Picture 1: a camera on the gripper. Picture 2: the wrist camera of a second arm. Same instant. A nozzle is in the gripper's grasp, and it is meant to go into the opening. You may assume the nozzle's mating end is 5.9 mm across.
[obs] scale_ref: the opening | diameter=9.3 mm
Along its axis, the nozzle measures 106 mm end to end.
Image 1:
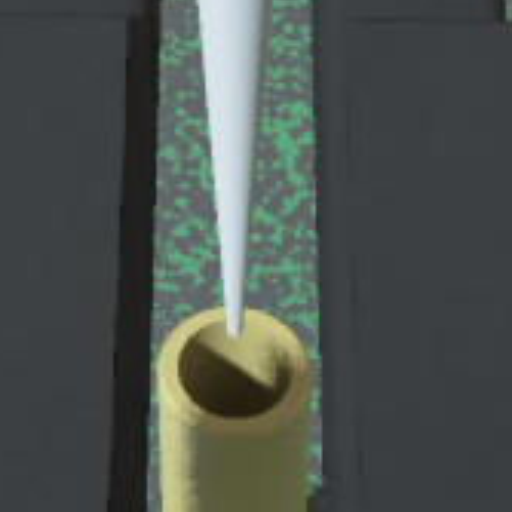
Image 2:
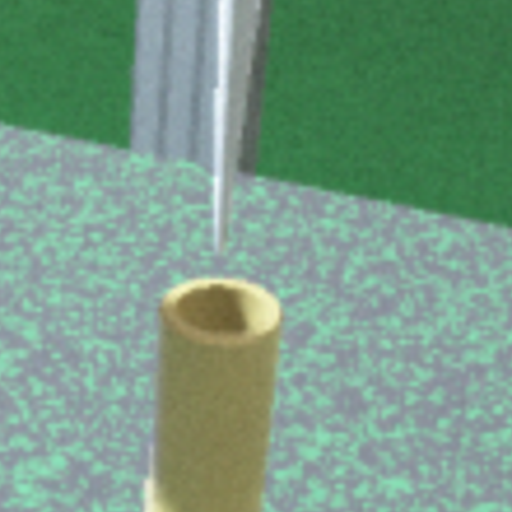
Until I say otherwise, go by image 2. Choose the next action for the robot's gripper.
It's lined up and straight, so slide it straight in.
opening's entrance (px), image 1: (234, 368)
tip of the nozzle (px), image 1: (235, 330)
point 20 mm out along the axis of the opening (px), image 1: (235, 223)
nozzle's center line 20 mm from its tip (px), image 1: (235, 178)
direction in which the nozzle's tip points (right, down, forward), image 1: [0.08, 0.72, 0.69]
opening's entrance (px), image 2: (221, 308)
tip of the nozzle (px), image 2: (219, 250)
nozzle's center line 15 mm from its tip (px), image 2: (231, 108)
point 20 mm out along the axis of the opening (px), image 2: (237, 124)
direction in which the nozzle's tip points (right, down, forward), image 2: [-0.03, 0.74, 0.68]
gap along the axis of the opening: 6.8 mm
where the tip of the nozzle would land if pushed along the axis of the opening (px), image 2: (214, 310)
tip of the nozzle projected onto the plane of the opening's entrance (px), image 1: (234, 376)
